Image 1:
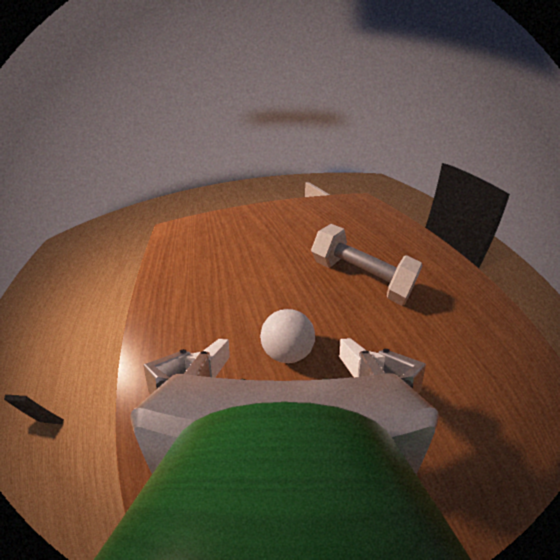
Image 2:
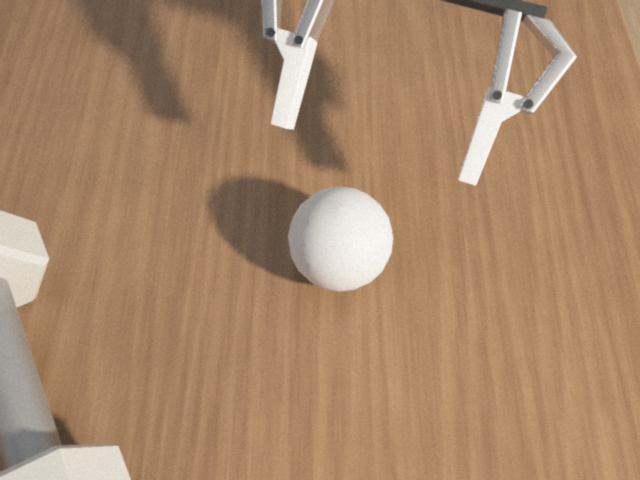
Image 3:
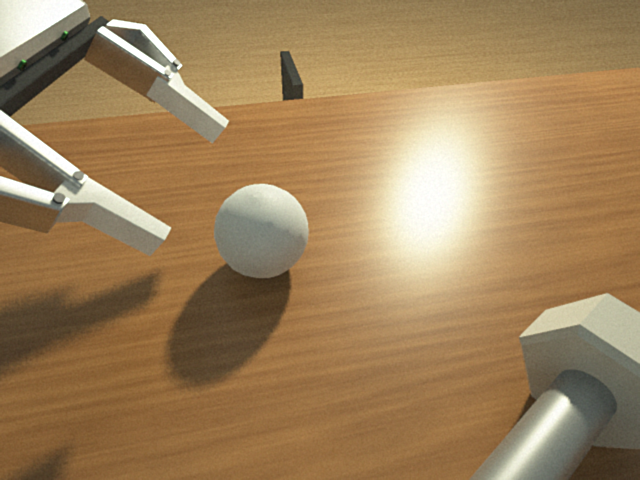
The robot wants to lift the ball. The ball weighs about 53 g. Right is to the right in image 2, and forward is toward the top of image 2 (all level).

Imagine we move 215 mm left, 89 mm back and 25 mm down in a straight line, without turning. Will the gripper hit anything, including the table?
Yes
